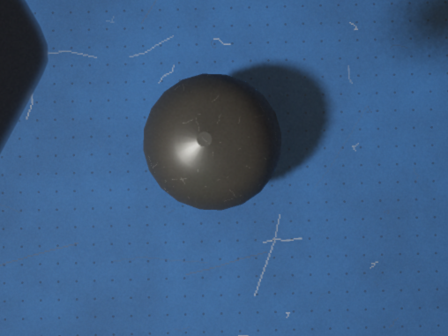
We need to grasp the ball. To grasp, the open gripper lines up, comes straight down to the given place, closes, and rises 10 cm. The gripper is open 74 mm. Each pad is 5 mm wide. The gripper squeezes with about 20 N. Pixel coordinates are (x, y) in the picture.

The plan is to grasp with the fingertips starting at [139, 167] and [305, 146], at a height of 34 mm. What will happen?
It's held firmly, and lifts cleanly.
